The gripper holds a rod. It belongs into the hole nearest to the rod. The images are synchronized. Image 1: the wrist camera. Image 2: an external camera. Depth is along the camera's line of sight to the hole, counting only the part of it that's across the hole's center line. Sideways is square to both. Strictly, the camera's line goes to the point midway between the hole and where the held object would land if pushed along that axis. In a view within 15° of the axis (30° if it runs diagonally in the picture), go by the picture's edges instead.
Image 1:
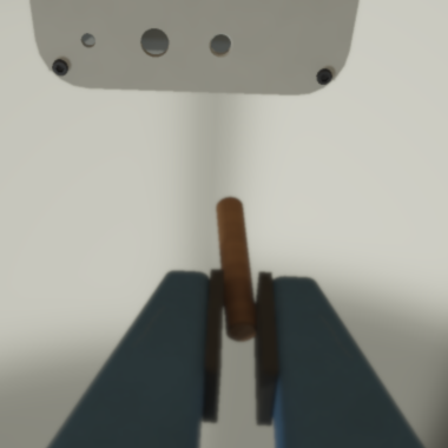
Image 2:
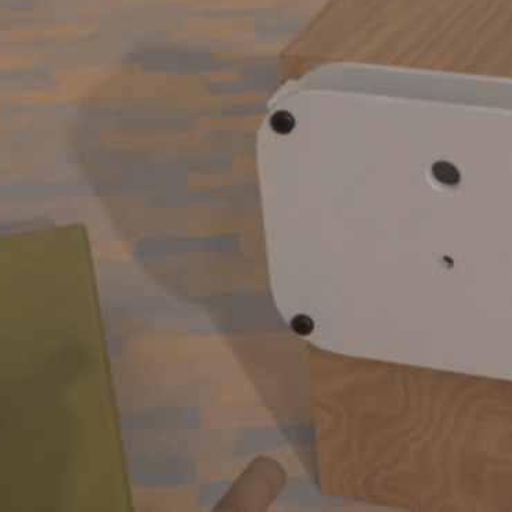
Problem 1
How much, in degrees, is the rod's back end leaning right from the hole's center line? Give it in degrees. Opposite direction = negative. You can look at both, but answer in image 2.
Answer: -5.6
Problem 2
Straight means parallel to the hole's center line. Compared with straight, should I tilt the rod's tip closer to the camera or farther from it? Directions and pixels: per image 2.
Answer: Closer to the camera.
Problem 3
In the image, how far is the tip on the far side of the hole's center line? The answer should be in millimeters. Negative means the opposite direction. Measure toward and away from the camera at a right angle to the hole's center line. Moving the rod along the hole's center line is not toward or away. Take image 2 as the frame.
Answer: +0.8
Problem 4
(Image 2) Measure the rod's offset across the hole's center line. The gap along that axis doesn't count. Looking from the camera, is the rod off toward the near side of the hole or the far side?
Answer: Far side
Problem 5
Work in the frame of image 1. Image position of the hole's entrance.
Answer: [221, 45]
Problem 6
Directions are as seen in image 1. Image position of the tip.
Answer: [229, 205]
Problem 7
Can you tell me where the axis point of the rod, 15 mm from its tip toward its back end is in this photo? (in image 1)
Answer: [235, 268]
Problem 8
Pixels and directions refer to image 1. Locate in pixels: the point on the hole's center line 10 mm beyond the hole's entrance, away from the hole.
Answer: [221, 62]
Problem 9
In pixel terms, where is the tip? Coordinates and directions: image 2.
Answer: [269, 472]
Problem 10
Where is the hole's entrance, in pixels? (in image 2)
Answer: [443, 176]
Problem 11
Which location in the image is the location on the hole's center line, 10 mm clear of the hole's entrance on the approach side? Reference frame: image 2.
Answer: [424, 207]
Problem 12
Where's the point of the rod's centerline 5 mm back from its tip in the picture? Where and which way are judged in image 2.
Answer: [249, 496]
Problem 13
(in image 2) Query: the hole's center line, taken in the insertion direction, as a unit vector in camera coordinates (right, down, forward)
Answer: [0.26, -0.46, 0.85]
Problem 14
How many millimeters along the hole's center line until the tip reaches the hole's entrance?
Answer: 70.4 mm
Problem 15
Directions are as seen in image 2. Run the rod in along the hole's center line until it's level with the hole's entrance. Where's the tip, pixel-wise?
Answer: [443, 181]
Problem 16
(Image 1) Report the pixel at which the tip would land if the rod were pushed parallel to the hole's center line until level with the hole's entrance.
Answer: [221, 41]
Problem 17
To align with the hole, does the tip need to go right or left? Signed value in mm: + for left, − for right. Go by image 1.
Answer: +0.1
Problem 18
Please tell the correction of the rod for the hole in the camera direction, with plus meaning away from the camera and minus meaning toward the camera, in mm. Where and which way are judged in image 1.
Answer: +0.9 mm
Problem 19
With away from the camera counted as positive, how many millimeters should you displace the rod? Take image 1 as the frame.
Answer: 0.9 mm
